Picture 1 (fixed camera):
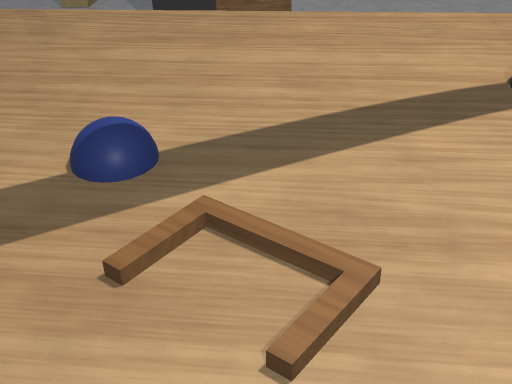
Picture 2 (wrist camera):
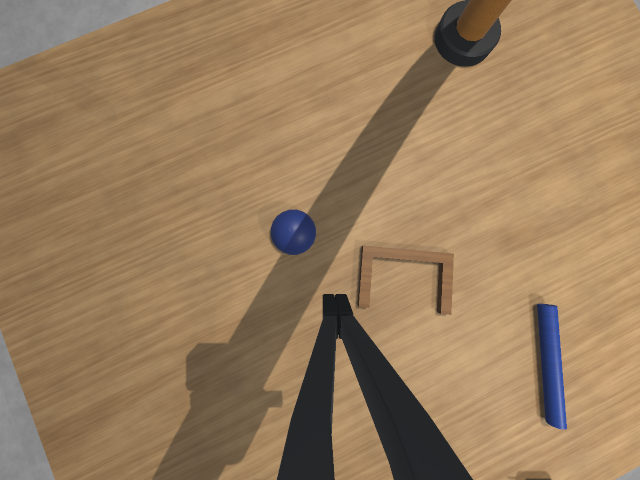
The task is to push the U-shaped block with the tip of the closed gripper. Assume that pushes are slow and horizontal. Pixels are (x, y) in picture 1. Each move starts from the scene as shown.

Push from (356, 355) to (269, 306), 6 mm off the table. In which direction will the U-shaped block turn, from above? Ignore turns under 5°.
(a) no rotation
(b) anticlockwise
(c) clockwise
c

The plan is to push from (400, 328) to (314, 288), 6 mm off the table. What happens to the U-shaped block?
It slides along with almost no turn.

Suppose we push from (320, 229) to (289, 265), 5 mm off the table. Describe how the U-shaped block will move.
It slides, and turns clockwise by about 15° (seen from above).

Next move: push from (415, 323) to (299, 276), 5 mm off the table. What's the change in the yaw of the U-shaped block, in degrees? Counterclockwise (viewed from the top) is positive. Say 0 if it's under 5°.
0

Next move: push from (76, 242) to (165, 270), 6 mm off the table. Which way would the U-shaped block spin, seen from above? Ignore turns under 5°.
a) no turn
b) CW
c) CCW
c

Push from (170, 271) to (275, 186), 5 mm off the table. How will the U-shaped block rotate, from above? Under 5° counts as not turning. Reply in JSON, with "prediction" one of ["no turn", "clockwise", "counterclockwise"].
{"prediction": "clockwise"}

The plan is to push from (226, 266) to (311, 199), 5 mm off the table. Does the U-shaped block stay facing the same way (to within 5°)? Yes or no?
No

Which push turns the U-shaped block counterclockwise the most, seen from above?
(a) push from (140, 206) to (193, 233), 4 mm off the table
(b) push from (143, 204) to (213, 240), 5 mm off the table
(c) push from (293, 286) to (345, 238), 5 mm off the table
(c)
